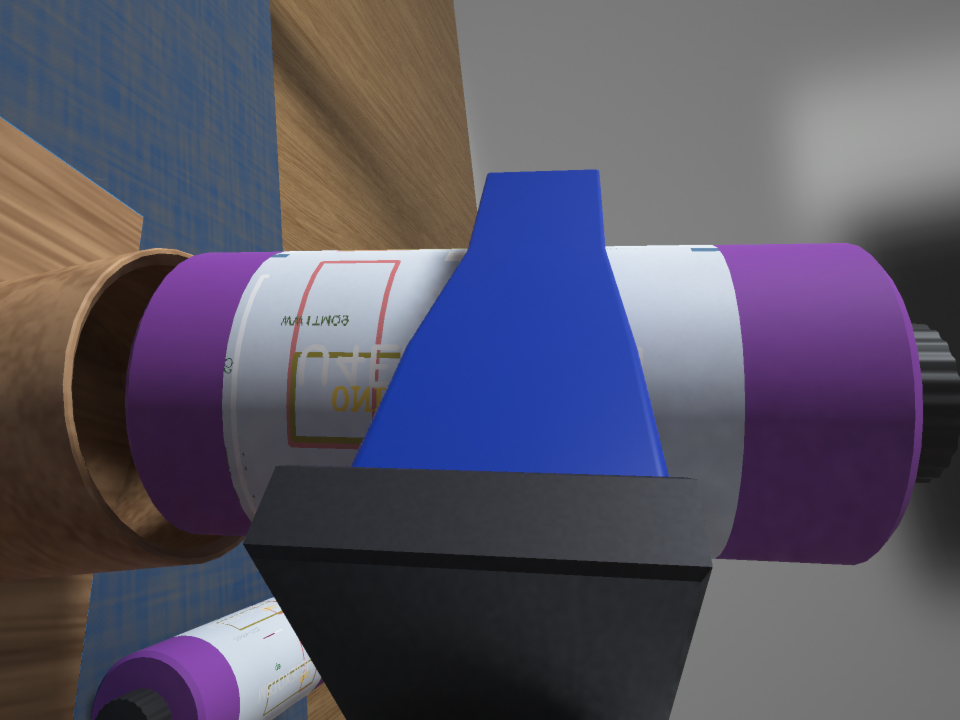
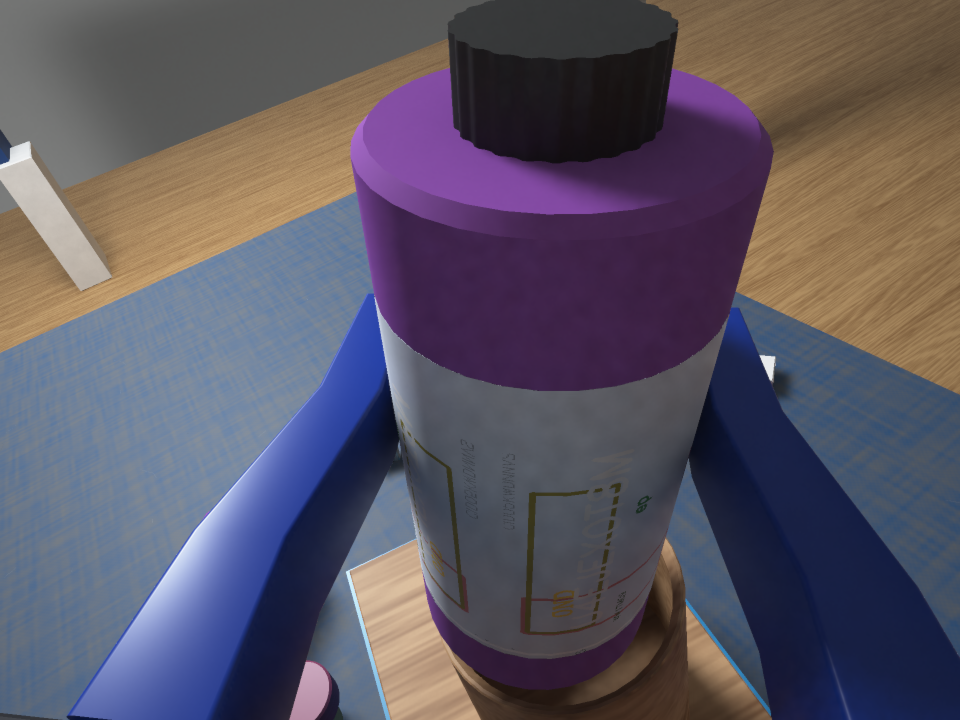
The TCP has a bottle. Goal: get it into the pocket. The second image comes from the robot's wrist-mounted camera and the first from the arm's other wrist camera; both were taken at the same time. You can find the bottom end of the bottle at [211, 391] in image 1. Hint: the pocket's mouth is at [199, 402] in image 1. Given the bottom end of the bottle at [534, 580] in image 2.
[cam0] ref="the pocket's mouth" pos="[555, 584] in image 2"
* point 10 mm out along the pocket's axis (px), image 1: [239, 396]
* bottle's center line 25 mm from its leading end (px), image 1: [326, 393]
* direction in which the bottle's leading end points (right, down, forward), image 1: [-0.99, -0.01, 0.14]
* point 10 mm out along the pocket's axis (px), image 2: [550, 564]
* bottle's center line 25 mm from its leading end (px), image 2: [537, 526]
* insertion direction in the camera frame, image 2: [0.21, 0.76, 0.62]
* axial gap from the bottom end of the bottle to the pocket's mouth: 7 mm
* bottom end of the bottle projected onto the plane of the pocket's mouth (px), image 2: [538, 593]
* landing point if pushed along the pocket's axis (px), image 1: [183, 396]
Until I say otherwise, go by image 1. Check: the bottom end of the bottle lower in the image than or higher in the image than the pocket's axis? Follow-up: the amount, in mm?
2 mm higher
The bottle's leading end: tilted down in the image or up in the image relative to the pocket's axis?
up
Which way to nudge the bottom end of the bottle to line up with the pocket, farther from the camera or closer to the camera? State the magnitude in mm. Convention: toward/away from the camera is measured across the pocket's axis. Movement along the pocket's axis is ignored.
5 mm farther
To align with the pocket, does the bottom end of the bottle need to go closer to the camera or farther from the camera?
farther
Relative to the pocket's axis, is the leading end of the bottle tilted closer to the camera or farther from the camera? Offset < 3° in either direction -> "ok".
closer
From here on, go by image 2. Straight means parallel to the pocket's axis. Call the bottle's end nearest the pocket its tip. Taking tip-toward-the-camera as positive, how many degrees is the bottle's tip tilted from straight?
-5 degrees
